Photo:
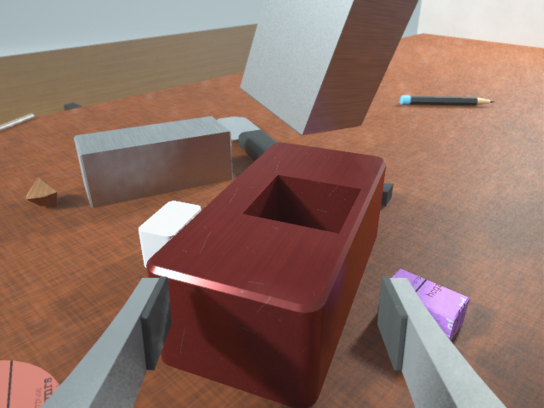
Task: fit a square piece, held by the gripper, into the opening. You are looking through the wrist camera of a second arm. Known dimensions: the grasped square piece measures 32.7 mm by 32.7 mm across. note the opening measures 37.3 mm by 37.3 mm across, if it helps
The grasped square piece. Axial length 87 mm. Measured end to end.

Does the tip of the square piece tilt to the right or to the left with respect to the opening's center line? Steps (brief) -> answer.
Tip at [300, 109]
30 mm back along its center line: [331, 27]
If it were straight, that would be at [303, 20]
The difference has a component of 27.5 px to the right
At about 3.05 px/mm, that's 27.5 / 3.05 = 9.0 mm
Its rear end leans asin(9.0 / 30) = 17° that way, so its tip points to the left
Answer: Left
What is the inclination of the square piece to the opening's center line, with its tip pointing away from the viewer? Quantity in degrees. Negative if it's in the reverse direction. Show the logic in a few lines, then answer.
If it were straight, the square piece would be seen about 73° from end-on
It's seen about 69° from end-on
Its rear end leans 73 - 69 = 4° toward the viewer, so its tip points away from the viewer
Answer: 4
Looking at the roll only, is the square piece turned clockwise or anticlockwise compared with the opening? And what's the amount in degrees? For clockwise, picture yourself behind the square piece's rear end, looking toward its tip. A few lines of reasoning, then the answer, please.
Across its tip, its midline runs from [273, 89] to [330, 130]
Matched to the opening, that would run from [263, 92] to [339, 127]
So it's rolled about 25° clockwise
Answer: 25° clockwise
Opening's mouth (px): [304, 200]
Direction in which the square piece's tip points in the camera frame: [-0.30, 0.78, 0.55]
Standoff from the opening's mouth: 36.5 mm
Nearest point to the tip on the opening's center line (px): [308, 111]
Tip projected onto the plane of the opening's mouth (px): [297, 198]
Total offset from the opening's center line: 3.4 mm
